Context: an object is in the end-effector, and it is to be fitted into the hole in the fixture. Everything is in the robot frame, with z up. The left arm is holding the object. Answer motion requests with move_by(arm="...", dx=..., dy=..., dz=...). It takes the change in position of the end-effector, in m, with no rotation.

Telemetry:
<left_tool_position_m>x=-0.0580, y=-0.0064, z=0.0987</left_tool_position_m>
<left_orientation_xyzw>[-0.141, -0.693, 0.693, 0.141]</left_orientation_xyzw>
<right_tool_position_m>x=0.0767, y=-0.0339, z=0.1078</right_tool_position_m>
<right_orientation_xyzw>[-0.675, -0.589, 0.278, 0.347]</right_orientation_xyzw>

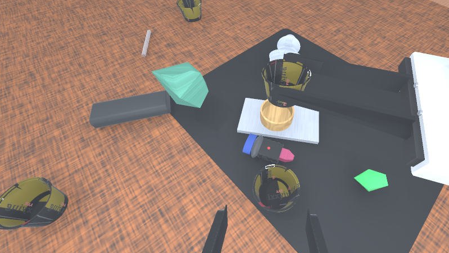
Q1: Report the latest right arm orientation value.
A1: [-0.675, -0.589, 0.278, 0.347]
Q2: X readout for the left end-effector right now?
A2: -0.0580
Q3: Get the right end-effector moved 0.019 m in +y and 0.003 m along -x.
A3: move_by(arm="right", dx=-0.0030, dy=0.0190, dz=0.0000)
